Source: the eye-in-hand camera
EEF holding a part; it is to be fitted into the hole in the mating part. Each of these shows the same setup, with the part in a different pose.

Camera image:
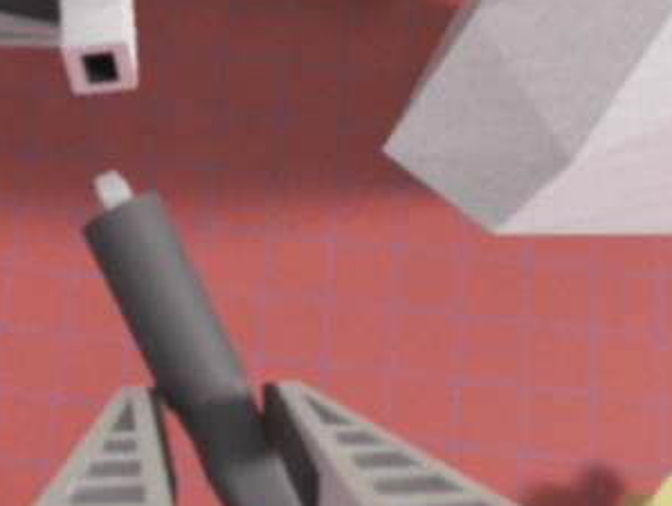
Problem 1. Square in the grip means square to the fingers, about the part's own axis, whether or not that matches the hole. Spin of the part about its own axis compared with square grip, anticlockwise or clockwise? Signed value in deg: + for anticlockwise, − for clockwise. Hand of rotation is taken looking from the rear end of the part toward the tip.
-2
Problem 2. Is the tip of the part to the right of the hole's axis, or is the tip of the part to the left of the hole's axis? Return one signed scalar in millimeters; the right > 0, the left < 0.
-0.4
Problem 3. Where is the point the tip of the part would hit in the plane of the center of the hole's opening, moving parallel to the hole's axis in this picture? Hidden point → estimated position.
(97, 64)

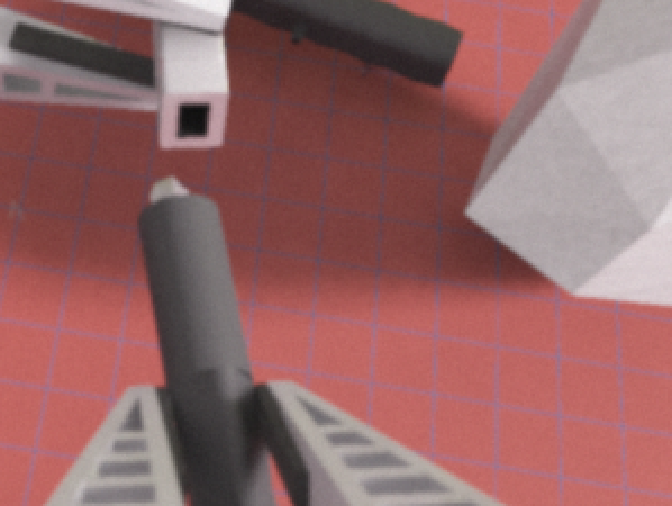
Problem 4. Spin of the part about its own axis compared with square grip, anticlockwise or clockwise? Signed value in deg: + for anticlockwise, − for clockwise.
30
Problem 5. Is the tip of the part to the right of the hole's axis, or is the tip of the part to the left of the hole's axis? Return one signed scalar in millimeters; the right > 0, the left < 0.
-4.0
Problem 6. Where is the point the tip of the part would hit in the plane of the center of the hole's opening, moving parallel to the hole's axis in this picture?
(168, 134)

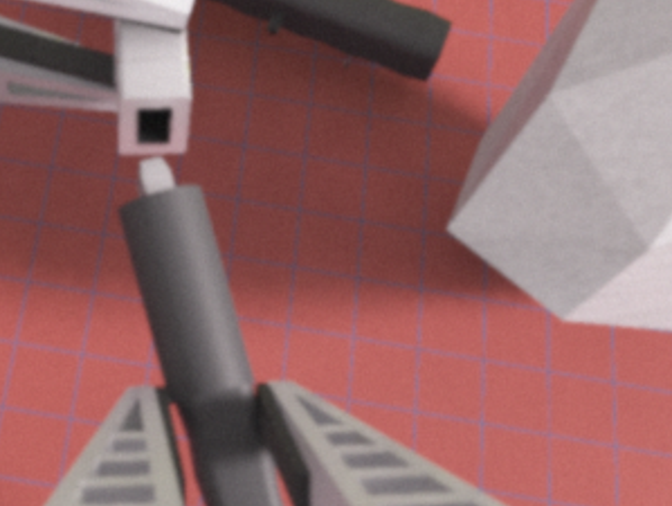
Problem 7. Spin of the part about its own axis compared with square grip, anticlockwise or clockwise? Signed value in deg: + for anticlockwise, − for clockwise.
-2
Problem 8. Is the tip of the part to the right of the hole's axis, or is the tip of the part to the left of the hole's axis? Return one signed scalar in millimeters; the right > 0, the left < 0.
-1.0
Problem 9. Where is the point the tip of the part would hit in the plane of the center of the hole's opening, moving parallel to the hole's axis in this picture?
(147, 135)

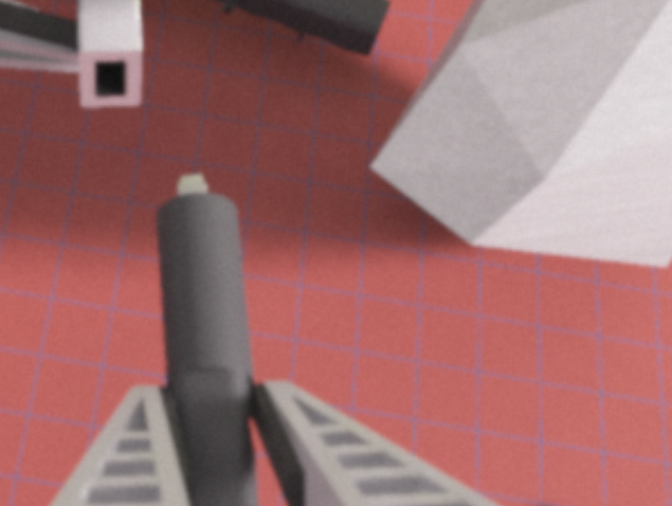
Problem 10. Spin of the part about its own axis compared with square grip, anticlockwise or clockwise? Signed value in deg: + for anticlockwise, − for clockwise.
11
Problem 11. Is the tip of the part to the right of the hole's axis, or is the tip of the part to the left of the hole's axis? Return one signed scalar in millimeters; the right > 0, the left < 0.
11.7
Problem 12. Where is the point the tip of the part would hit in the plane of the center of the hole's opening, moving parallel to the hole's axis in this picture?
(185, 84)

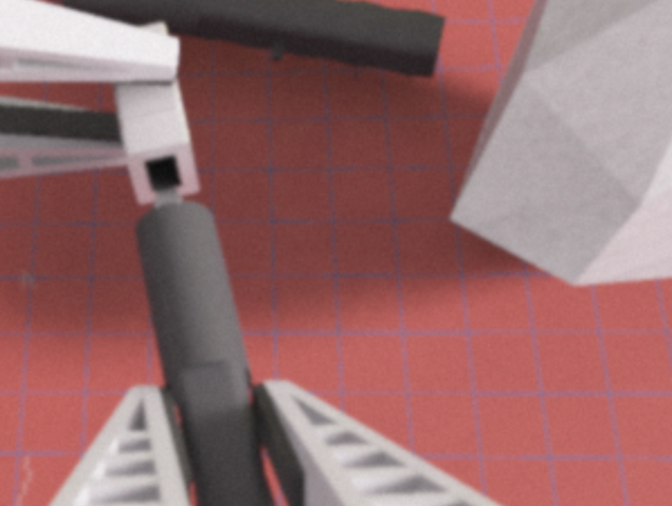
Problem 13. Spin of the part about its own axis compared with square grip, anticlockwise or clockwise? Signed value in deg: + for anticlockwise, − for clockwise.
10
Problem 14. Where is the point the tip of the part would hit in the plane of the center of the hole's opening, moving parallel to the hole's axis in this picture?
(165, 186)

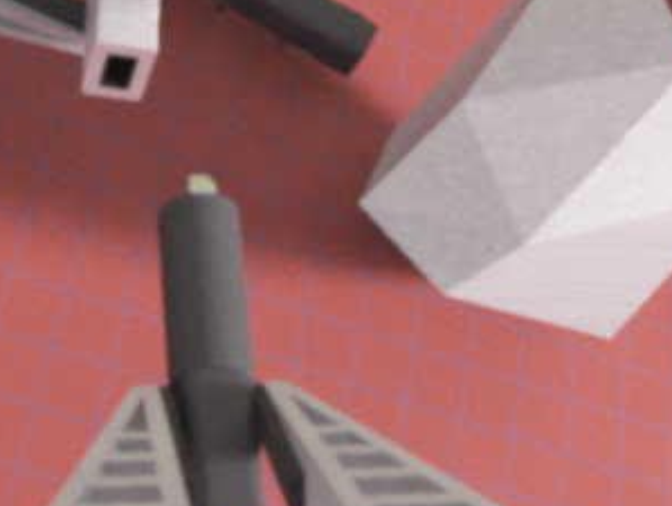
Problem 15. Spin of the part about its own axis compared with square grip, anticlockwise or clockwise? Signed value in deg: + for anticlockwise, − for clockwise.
-10
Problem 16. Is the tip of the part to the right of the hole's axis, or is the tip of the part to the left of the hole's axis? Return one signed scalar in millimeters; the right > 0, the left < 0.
12.2
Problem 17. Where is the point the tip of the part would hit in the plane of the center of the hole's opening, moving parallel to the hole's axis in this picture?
(195, 85)

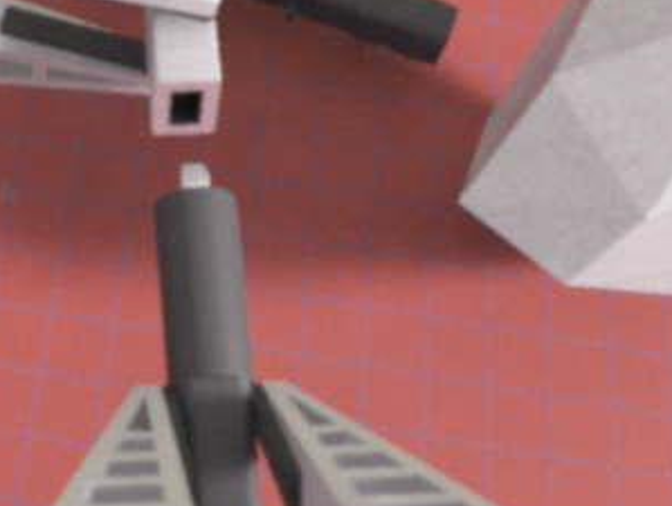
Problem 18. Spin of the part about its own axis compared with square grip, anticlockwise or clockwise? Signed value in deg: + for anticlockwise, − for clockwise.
0
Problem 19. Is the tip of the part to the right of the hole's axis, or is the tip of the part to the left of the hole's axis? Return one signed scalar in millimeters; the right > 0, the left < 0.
0.0
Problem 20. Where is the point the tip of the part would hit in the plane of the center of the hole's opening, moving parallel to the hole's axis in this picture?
(186, 110)

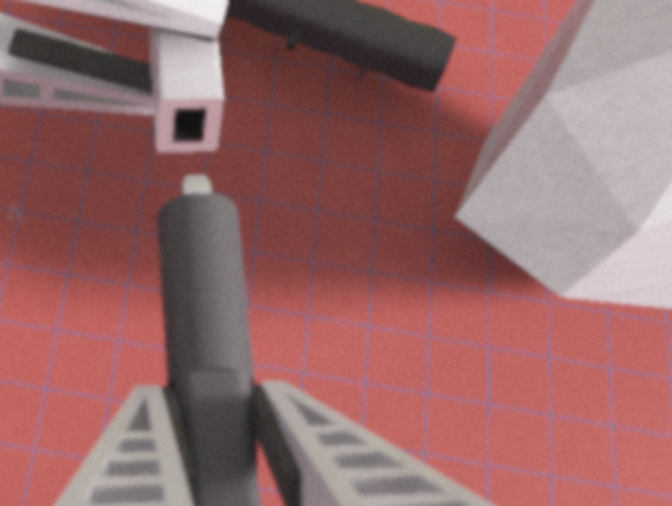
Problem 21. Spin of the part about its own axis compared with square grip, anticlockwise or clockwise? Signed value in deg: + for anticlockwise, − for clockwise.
0
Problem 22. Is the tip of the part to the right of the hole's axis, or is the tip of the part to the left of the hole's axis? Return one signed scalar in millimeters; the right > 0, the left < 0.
0.0
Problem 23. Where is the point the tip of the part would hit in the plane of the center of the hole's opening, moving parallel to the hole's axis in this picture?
(189, 125)
